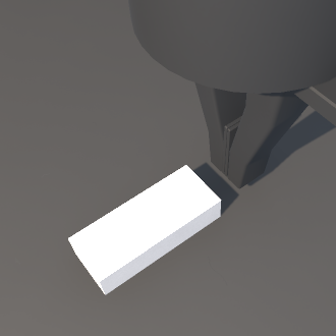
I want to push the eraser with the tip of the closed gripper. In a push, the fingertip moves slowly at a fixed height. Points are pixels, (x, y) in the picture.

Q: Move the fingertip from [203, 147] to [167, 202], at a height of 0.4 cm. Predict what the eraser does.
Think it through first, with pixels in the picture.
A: In the picture, it goes mostly down.
The center of mass is at [147, 227].
The push's line passes through the center of mass.
Pushing down, through the center of mass, slides it with almost no turn.
Answer: It slides along with almost no turn.
